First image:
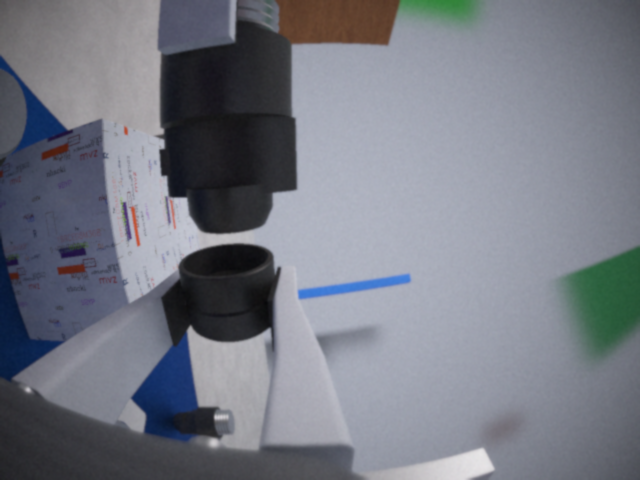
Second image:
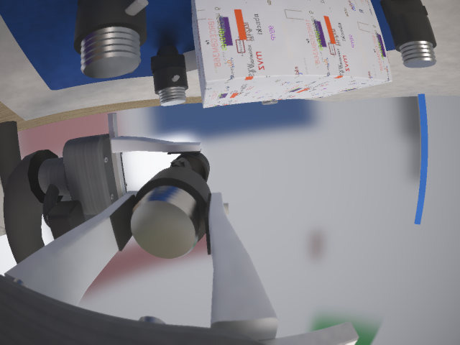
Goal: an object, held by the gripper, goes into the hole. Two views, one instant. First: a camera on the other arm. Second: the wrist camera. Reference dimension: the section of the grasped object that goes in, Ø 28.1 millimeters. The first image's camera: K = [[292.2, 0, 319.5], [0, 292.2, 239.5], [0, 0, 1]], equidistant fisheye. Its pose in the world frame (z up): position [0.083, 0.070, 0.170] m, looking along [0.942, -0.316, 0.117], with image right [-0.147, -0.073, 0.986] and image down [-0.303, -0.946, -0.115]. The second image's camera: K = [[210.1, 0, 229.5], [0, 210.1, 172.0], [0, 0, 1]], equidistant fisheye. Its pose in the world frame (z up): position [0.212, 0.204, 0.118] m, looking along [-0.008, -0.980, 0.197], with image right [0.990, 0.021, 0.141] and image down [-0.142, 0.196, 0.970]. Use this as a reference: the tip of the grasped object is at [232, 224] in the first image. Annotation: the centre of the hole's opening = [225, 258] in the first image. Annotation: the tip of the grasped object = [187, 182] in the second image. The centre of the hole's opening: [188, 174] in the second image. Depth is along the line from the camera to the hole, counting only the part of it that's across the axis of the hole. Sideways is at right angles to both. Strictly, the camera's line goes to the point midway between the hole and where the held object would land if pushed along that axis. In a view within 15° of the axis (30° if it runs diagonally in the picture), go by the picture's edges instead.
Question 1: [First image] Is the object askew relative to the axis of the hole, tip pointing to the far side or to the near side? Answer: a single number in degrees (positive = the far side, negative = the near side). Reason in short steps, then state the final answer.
If it were straight, the object would be seen about 76° from end-on
It's seen about 76° from end-on
Its rear end leans 76 - 76 = 0°
=> 0

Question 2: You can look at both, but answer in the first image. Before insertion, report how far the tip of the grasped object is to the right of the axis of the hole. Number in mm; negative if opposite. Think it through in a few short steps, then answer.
Tip at [232, 224], hole at [225, 258]
Gap along the axis ≈ 11.6 mm
Pushed straight in, it lands at [235, 257]
Its miss has a component of 10.1 px right
Scale that way ≈ 2.89 px/mm
Offset = 10.1 / 2.89 = 3.5 mm
=> 3.5

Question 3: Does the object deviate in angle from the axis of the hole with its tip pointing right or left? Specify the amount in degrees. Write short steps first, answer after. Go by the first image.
Tip at [232, 224]
50 mm back along its center line: [225, 71]
If it were straight, that would be at [226, 71]
The difference has a component of 0.6 px left
At about 3.14 px/mm, that's 0.6 / 3.14 = 0.2 mm
Its rear end leans asin(0.2 / 50) = 0° that way
=> 0 deg

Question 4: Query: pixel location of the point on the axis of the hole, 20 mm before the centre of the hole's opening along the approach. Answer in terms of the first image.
[219, 200]

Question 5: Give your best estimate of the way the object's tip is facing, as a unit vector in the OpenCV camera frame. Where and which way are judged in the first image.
[0.01, 0.95, 0.30]

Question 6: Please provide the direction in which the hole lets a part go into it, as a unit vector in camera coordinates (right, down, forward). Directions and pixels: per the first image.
[0.01, 0.95, 0.31]

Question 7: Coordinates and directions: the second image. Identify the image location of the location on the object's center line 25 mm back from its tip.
[181, 194]

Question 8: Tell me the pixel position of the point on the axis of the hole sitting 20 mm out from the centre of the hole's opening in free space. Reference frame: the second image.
[183, 182]

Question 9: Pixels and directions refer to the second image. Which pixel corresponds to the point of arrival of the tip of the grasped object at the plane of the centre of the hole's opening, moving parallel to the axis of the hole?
[189, 178]
